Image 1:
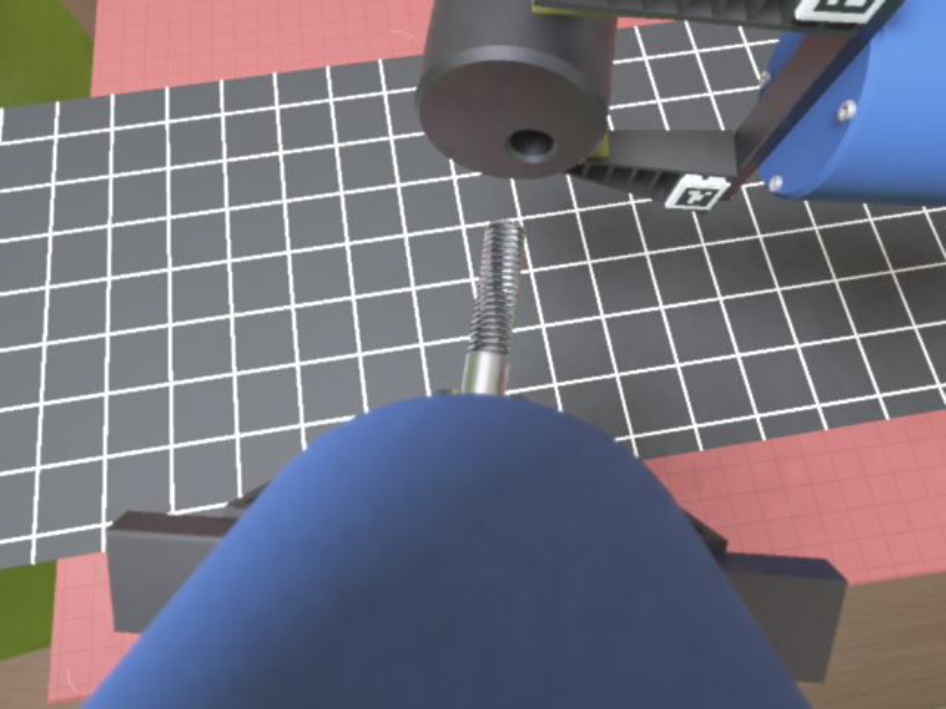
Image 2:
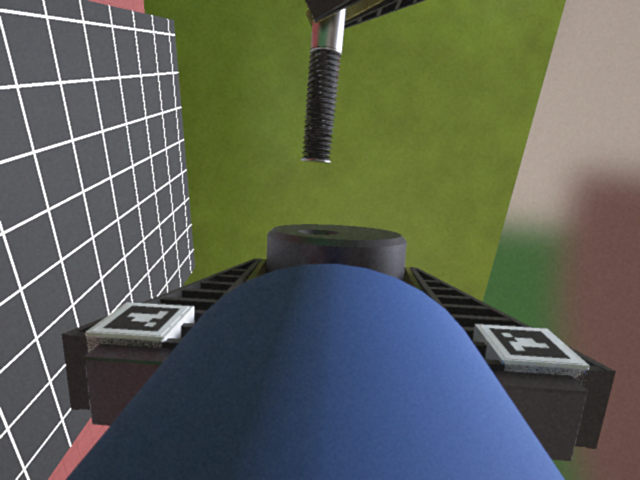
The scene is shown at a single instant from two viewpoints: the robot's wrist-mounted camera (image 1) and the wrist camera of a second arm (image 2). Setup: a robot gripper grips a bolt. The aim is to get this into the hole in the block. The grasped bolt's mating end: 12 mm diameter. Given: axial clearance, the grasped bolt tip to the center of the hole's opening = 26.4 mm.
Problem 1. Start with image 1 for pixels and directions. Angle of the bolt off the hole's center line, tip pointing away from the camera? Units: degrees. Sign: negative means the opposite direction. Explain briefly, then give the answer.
If it were straight, the bolt would be seen about 62° from end-on
It's seen about 60° from end-on
Its tail end leans 62 - 60 = 2° towards the camera, so its tip points away from the camera
So: 2

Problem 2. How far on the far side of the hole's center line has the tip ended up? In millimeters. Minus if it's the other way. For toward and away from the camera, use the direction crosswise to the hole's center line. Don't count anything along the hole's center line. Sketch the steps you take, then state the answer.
Image 1: tip at (506, 229), hole at (530, 146)
Image 2: tip at (315, 162), hole at (318, 232)
Let g be the gap along the axis, d the offset away from image 1's camera, and s the offset to the right in image 1
s ≈ -3.8 mm
In image 1 it looks 23.0 mm out along the axis: 0.81 g + 0.58 d + 0.01 s = 23.0
In image 2 it looks -2.4 mm across the axis (right is positive): -1.0 d - 0.02 s = -2.4
Solving: g = 26.7 mm, d = 2.5 mm
So: 2.5

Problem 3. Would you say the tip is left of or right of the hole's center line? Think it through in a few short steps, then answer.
Tip at (506, 229), hole at (530, 146)
Gap along the axis ≈ 26.4 mm
Pushed straight in, it lands at (517, 150)
Its miss has a component of 12.8 px left
Scale that way ≈ 3.36 px/mm
Offset = 12.8 / 3.36 = 3.8 mm
So: Left
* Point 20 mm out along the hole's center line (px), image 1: (522, 206)
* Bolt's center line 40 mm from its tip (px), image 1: (487, 360)
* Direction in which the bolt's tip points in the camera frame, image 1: [0.14, -0.94, 0.30]
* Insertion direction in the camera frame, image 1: [0.14, -0.96, 0.26]
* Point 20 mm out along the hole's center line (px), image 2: (321, 179)
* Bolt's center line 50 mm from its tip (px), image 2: (328, 23)
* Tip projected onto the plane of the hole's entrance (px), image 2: (312, 230)

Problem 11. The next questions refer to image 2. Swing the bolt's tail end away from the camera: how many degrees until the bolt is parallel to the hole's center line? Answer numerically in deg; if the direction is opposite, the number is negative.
0

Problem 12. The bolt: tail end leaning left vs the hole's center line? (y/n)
No
